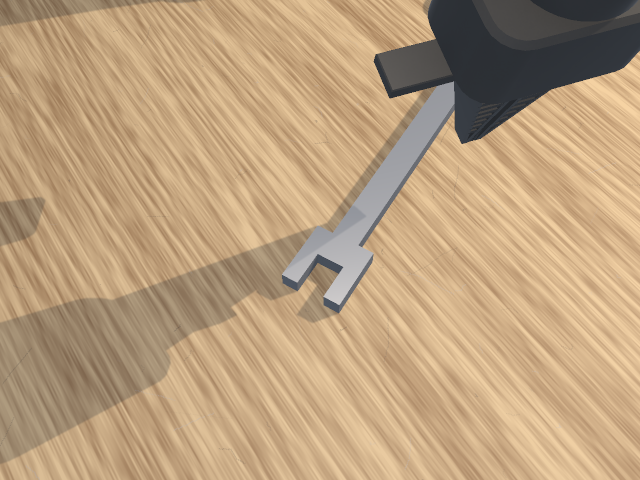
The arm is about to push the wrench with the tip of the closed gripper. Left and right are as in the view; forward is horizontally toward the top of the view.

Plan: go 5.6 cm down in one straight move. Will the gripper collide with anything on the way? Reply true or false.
true
